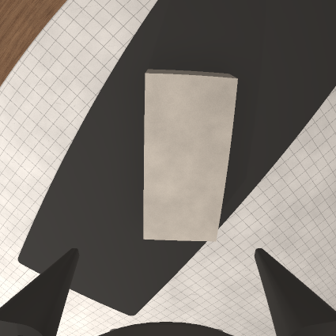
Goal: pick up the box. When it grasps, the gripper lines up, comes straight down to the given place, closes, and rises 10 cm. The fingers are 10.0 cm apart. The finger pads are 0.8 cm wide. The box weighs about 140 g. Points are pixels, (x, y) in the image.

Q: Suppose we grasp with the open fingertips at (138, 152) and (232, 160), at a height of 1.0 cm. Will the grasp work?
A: Yes.
